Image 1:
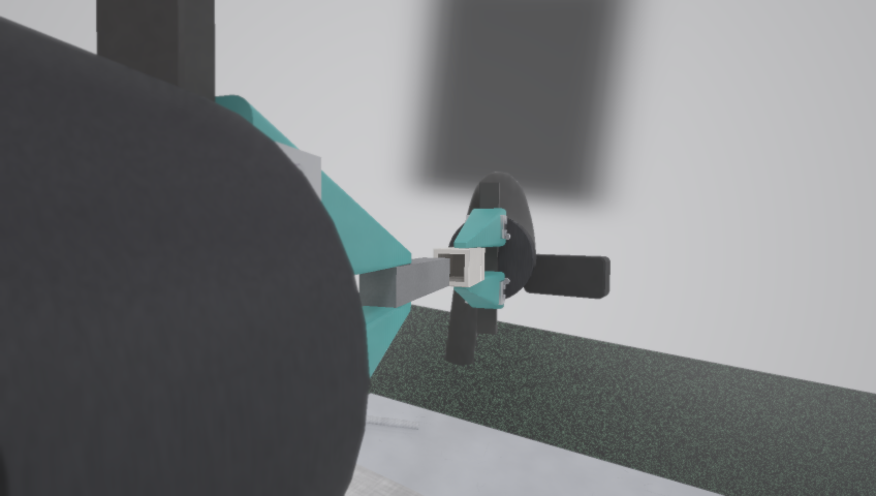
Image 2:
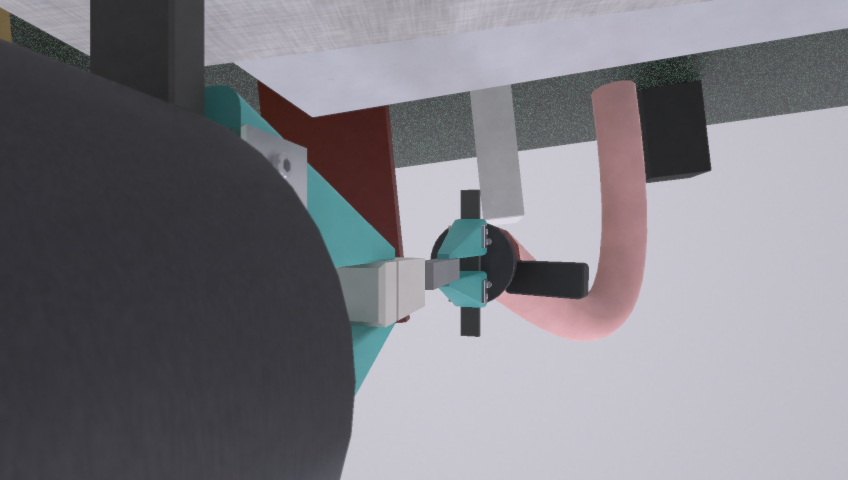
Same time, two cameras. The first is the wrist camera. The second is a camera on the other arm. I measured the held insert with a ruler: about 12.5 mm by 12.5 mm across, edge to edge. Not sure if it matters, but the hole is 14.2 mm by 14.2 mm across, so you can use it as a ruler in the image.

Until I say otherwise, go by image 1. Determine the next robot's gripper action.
It's lined up and straight, so guide it straight in.
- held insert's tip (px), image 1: (436, 271)
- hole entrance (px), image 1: (451, 267)
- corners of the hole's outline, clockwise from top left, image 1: (437, 253), (464, 254), (464, 282), (437, 281)
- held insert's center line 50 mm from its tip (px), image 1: (395, 281)
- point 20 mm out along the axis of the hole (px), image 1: (440, 270)
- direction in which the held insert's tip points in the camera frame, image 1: [0.28, -0.03, 0.96]
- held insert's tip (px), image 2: (420, 276)
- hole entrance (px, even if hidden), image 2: (402, 281)
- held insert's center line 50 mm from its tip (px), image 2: (444, 269)
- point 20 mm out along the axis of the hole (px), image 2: (416, 277)
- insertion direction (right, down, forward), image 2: [-0.28, 0.00, -0.96]
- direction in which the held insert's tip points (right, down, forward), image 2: [-0.28, 0.00, -0.96]
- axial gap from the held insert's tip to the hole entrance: 26.9 mm
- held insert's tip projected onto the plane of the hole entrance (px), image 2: (402, 281)
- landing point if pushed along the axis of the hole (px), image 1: (451, 267)
